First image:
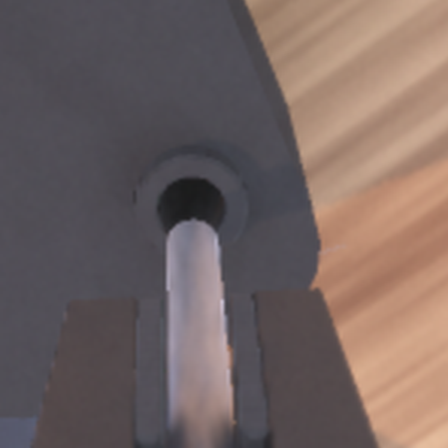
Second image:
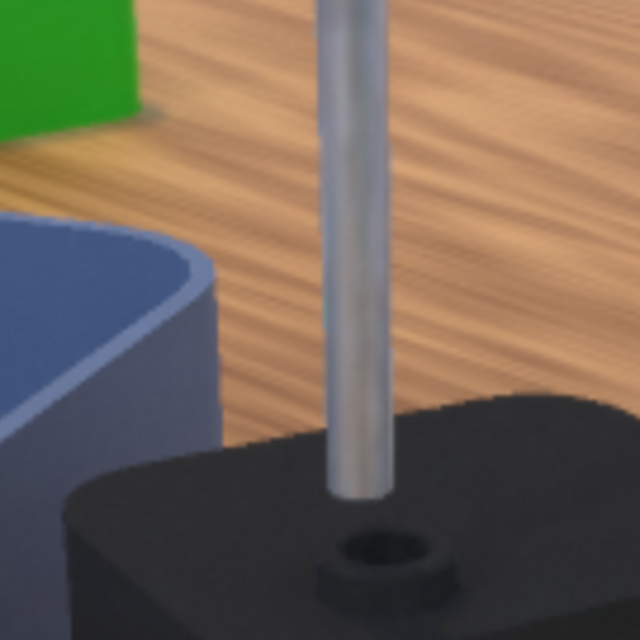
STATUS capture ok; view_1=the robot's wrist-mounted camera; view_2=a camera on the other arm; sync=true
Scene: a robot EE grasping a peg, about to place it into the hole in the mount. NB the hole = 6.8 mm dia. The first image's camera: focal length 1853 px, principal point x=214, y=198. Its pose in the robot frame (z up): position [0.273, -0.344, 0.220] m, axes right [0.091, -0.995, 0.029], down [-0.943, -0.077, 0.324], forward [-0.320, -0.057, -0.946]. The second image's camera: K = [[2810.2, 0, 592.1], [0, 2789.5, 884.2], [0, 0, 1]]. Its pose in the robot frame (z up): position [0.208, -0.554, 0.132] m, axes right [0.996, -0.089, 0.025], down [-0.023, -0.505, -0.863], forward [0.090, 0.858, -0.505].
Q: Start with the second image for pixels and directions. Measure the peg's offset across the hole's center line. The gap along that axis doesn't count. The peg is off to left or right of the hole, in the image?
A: Left

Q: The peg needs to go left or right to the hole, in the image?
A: Right

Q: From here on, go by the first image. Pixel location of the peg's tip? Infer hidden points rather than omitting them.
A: x=192, y=242

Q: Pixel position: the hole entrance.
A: x=191, y=210

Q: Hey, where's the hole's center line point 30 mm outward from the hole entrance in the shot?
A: x=198, y=326

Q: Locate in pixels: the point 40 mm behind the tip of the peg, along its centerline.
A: x=201, y=420

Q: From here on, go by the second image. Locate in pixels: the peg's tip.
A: x=360, y=492

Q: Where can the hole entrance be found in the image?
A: x=385, y=545

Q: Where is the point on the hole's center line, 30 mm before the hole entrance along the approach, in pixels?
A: x=380, y=163

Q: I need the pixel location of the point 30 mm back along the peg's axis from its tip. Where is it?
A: x=353, y=100

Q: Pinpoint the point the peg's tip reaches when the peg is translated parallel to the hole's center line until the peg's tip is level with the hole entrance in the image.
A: x=361, y=546

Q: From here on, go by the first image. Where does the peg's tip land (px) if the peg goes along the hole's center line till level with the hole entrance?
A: x=191, y=227

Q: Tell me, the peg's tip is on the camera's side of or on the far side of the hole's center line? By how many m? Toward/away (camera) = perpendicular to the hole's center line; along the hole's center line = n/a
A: Far side, 0.0018 m
